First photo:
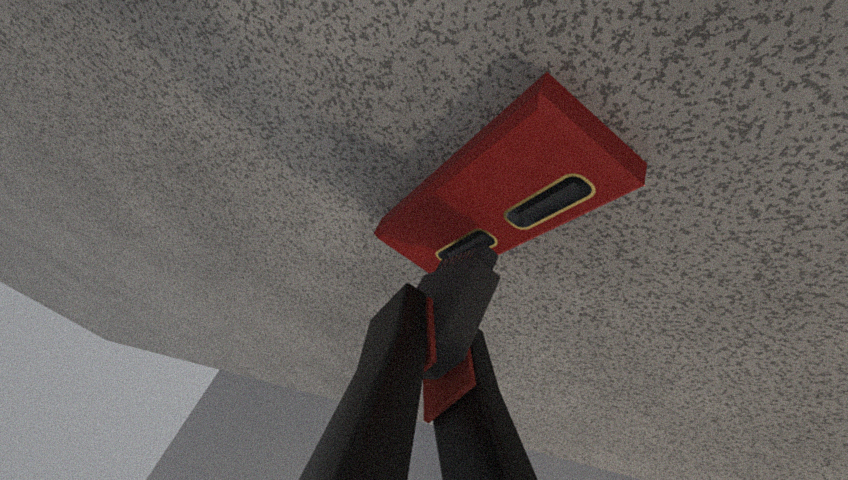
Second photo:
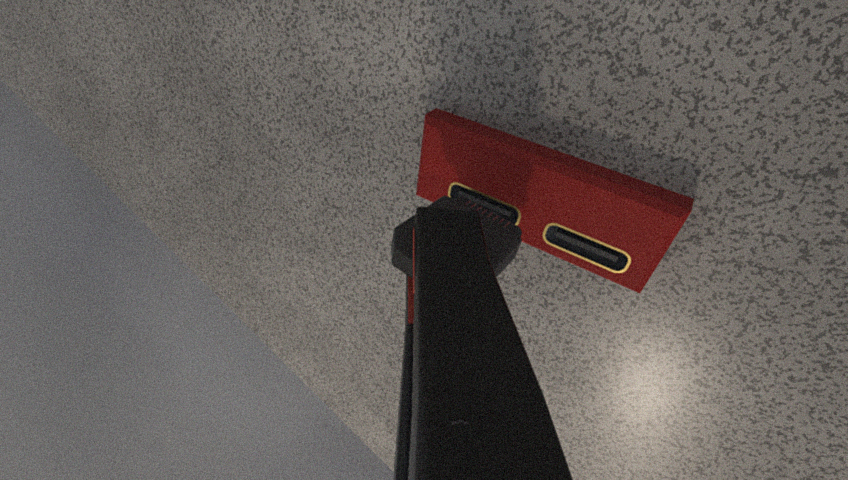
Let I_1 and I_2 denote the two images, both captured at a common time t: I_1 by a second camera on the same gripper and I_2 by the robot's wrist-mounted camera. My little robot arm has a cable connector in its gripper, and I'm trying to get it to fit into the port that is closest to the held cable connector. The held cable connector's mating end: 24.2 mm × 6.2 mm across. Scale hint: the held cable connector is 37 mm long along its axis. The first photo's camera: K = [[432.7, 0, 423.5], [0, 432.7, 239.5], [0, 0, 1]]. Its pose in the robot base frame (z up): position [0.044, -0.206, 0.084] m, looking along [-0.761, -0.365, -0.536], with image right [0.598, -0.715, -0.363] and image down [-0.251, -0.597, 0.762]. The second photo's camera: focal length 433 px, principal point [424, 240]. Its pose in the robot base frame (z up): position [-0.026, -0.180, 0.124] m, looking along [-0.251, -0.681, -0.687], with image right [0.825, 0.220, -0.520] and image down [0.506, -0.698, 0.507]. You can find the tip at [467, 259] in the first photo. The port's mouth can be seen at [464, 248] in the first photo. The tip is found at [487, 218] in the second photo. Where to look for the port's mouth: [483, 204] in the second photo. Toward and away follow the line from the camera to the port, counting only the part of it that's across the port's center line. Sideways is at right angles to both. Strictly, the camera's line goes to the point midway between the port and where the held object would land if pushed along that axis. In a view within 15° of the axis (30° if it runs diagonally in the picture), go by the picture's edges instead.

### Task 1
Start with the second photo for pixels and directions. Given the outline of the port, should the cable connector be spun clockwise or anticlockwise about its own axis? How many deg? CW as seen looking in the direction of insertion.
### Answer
3.3 degrees anticlockwise

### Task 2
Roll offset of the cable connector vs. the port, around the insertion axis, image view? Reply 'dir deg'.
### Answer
cw 3.3

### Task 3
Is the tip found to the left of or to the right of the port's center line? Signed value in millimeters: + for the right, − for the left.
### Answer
4.1

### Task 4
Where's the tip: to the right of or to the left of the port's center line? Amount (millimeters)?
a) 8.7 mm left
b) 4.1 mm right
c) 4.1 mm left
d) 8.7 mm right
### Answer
b

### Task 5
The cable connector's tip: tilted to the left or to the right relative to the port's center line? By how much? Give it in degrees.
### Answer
5.4 degrees right

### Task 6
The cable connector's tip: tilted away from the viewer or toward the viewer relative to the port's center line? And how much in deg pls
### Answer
1.1 degrees away
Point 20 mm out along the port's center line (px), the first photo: [442, 302]
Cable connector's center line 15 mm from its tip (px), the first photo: [446, 300]
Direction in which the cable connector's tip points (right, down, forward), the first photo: [0.44, -0.75, 0.48]
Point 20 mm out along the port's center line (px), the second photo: [454, 234]
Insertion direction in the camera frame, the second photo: [0.52, -0.51, 0.69]
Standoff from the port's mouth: 5.6 mm
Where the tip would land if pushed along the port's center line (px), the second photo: [494, 210]
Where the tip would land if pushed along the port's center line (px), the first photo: [473, 244]
